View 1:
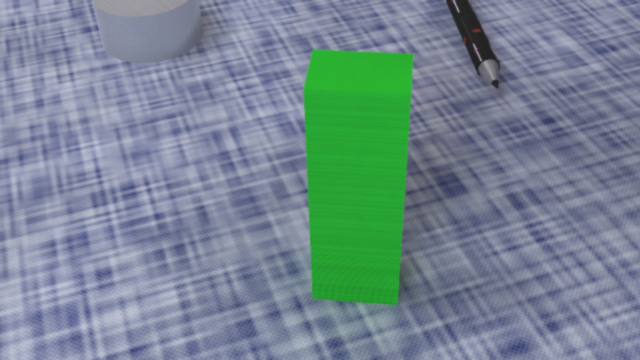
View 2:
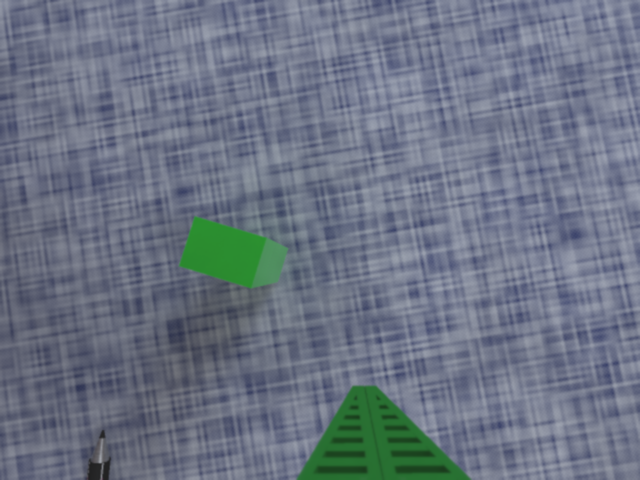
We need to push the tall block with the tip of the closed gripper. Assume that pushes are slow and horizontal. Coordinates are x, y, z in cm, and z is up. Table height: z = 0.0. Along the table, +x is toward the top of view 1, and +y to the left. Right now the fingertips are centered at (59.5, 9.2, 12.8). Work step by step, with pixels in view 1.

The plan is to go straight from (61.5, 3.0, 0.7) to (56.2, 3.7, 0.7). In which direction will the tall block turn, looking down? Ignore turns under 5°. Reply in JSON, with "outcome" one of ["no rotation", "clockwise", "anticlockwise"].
Center of mass: (358, 187)
Path: (351, 165) to (338, 256)
Looking along the push, its line passes 0.7 cm right of the center of mass.
Pushing on the right turns it counterclockwise.
Answer: {"outcome": "anticlockwise"}
